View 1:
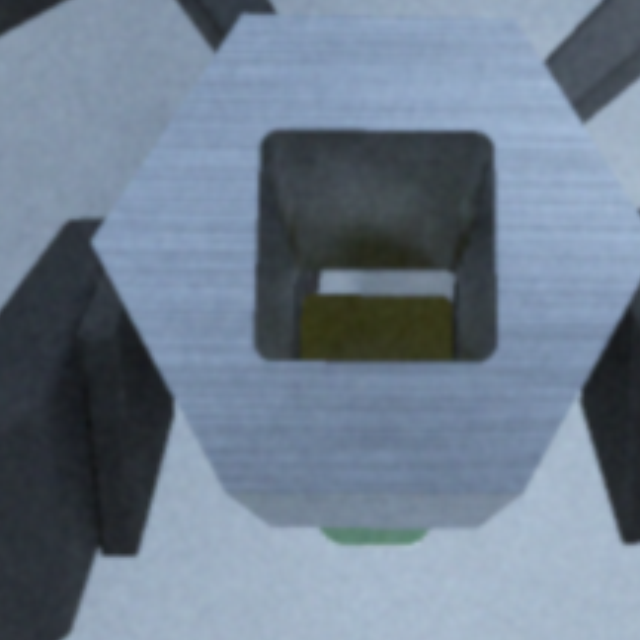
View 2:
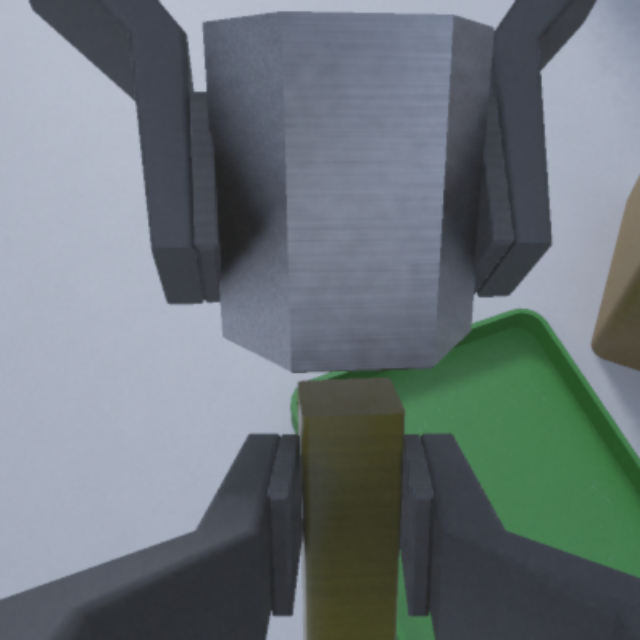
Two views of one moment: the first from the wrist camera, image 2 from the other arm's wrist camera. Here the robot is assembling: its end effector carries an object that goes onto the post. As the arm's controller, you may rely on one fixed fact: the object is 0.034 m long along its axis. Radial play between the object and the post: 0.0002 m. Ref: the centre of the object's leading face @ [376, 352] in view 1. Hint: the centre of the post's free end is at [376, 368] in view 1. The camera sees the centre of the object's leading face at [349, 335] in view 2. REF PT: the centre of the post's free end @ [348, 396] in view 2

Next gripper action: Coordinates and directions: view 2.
It's lined up and straight, so push it straight on.
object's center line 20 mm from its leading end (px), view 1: [376, 298]
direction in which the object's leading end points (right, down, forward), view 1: [-0.03, 0.26, 0.96]
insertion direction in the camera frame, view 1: [-0.03, 0.26, 0.97]
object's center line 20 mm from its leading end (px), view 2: [350, 165]
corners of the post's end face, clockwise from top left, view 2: [296, 380], [389, 377], [406, 413], [302, 417]
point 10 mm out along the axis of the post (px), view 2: [349, 320]
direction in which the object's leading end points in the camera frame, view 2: [-0.01, 0.91, 0.41]
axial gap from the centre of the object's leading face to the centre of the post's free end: 8.1 mm
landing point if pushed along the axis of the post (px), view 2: [348, 395]
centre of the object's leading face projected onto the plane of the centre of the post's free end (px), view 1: [376, 369]
